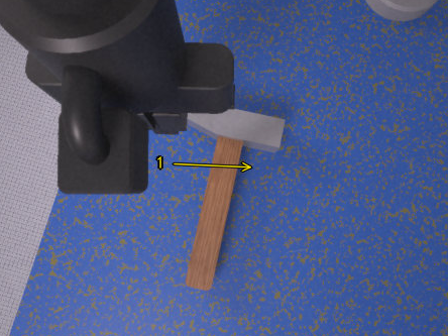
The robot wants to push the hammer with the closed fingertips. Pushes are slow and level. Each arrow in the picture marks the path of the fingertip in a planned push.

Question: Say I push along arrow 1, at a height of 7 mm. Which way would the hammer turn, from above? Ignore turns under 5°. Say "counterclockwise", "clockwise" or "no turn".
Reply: counterclockwise
